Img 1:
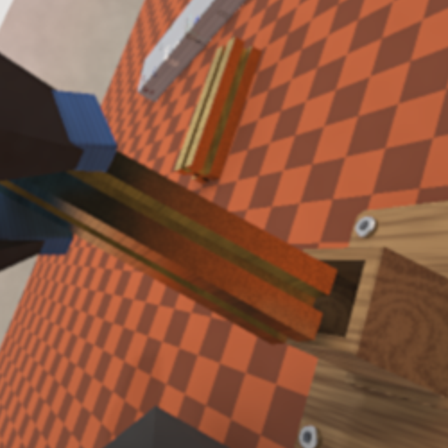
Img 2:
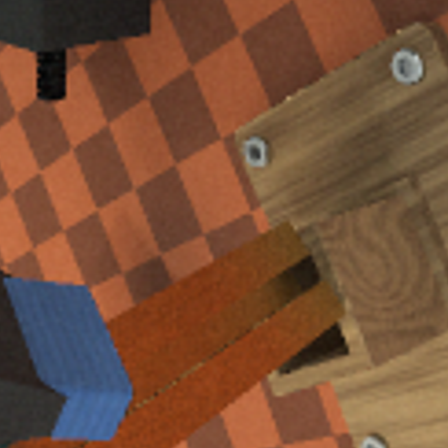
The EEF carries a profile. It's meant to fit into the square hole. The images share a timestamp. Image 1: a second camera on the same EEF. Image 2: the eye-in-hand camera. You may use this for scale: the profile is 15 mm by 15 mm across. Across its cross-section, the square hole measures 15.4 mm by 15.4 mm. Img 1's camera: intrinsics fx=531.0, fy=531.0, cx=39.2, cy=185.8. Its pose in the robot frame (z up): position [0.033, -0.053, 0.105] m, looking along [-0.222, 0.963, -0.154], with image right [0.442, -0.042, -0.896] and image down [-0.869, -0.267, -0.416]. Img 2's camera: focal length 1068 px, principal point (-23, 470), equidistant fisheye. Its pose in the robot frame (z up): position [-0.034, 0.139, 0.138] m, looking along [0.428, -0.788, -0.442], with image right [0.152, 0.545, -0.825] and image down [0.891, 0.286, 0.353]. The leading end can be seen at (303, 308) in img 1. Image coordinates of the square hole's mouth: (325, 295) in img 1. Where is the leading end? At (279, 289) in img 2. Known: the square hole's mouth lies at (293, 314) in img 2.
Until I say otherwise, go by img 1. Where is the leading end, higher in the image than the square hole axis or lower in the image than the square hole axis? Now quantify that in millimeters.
4.3 mm lower

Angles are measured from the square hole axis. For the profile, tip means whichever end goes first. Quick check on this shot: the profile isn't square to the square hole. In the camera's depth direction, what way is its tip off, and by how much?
Toward the camera, 13°

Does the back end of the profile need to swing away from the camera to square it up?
No

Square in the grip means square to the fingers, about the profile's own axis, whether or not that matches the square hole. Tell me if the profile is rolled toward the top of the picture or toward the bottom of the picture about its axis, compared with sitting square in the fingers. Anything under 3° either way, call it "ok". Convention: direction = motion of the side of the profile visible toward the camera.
Down

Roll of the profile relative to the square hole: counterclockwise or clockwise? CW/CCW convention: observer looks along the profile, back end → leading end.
Counterclockwise
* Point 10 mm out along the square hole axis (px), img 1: (284, 276)
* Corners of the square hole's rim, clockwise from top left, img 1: (307, 260), (366, 259), (345, 337), (288, 327)
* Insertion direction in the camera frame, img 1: [0.90, 0.42, 0.15]
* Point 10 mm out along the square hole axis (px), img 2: (246, 334)
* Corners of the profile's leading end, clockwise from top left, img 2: (215, 268), (288, 219), (347, 313), (271, 356)
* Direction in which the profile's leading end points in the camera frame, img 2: [0.67, -0.43, 0.61]
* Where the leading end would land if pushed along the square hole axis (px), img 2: (291, 285)
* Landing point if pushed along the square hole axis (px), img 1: (313, 313)
